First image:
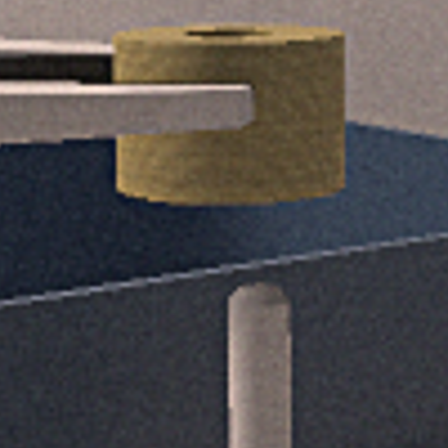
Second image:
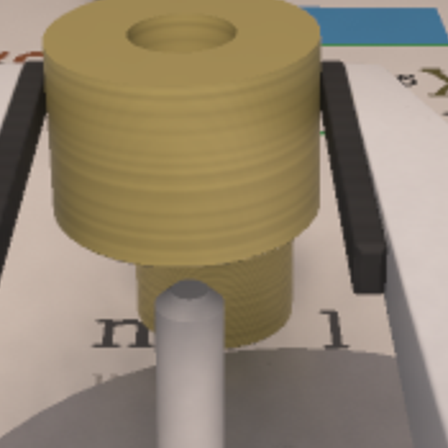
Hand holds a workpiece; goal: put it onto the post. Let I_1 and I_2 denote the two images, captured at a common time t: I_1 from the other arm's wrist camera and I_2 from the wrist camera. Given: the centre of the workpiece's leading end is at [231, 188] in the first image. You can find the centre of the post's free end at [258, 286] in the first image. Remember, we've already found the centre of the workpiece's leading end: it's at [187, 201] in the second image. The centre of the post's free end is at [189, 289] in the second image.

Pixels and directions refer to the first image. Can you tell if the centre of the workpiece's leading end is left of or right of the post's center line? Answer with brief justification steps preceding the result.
Leading end at [231, 188], post at [258, 286]
Gap along the axis ≈ 11.3 mm
Pushed straight on, it lands at [232, 286]
Its miss has a component of 25.4 px left
Scale that way ≈ 8.79 px/mm
Offset = 25.4 / 8.79 = 2.9 mm
=> Left
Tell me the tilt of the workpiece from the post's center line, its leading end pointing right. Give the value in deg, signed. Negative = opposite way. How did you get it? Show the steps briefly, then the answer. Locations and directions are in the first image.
Leading end at [231, 188]
10 mm back along its center line: [229, 99]
If it were straight, that would be at [229, 99]
The difference has a component of 0.1 px right
At about 8.94 px/mm, that's 0.1 / 8.94 = 0.0 mm
Its top leans asin(0.0 / 10) = 0° that way
=> 0
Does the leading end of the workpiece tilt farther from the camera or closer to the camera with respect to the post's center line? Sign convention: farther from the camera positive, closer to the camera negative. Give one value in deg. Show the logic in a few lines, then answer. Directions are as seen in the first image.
If it were straight, the workpiece would be seen about 81° from end-on
It's seen about 82° from end-on
Its top leans 82 - 81 = 1° farther from the camera, so its leading end points closer to the camera
=> -1
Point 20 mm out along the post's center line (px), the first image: [255, 111]
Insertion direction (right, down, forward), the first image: [0.01, 0.97, 0.25]
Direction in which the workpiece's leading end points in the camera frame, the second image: [0.02, 0.95, 0.32]
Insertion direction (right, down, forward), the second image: [0.00, 0.95, 0.32]
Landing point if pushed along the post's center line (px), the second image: [187, 304]
